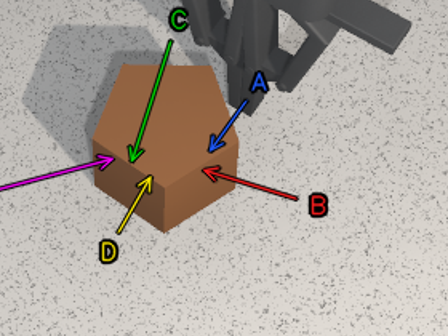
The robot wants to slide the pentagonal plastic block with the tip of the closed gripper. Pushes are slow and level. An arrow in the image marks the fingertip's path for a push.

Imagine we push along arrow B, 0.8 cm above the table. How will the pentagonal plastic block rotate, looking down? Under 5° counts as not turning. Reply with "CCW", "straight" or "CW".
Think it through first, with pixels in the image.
The push goes from (296, 198) to (204, 170).
In the image, it goes mostly left.
The center of mass is at (165, 143). Projected to the push's height, it's at (165, 158).
The push's line passes through the center of mass.
Pushing left, through the center of mass, slides it with almost no turn.
Answer: straight
